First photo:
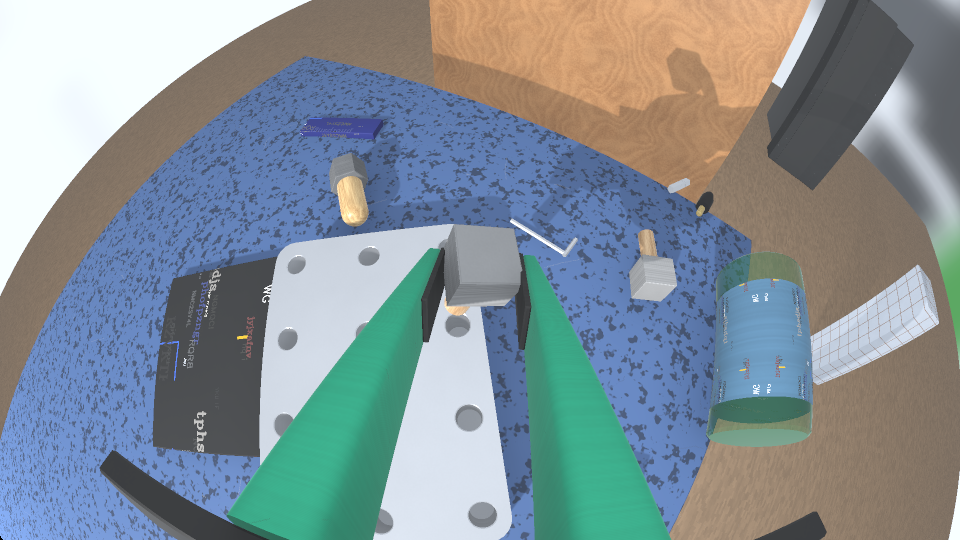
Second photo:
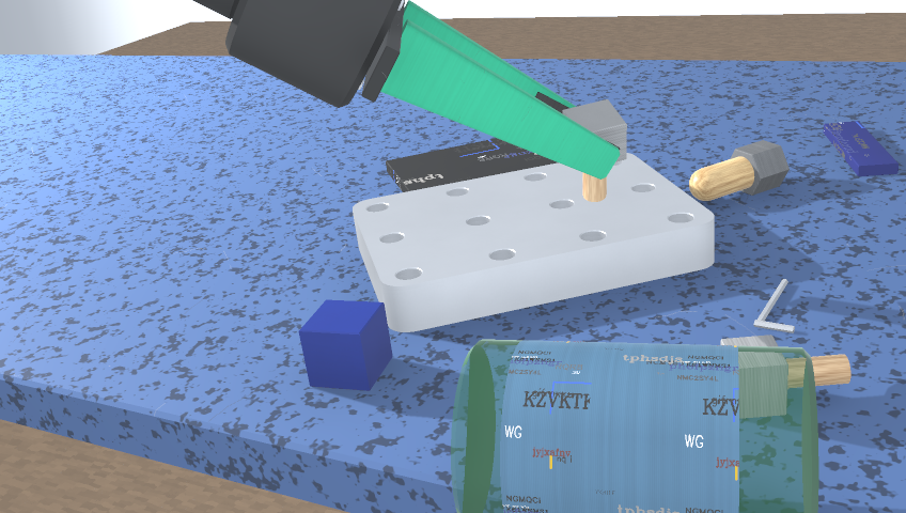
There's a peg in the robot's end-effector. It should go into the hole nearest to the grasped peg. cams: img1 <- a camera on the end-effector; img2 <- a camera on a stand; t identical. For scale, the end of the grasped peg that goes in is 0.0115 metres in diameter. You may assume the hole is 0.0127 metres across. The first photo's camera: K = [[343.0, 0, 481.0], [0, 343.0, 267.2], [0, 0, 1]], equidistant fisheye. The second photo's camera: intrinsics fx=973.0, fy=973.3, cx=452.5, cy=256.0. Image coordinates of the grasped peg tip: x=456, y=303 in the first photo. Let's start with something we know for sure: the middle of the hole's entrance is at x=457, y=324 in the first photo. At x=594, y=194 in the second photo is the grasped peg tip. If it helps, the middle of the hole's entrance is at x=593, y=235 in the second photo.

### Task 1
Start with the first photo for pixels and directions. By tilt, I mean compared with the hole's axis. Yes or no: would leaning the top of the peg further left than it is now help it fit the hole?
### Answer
yes
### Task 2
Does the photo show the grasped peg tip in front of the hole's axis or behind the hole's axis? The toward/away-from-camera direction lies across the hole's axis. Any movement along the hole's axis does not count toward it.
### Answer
Behind
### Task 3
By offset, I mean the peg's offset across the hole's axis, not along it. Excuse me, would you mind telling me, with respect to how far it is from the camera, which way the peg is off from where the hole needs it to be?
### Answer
Too far from the camera
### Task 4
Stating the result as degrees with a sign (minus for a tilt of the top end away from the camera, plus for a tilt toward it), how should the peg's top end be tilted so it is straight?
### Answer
-3°
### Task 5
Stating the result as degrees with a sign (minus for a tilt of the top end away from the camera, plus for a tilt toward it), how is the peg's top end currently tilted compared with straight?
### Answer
+3°
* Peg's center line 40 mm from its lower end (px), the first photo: x=484, y=261
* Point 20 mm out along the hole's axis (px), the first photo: x=455, y=309
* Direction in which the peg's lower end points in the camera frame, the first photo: [-0.31, 0.46, 0.83]
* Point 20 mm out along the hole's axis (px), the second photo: x=590, y=198
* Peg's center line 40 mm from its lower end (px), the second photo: x=594, y=127
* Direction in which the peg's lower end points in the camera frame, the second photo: [0.10, 0.75, 0.66]
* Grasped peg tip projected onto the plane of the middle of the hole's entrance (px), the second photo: x=597, y=235
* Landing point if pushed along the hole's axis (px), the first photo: x=458, y=320
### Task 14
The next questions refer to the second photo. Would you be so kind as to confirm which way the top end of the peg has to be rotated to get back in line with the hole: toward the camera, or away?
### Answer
Away
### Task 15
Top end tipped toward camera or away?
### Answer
toward
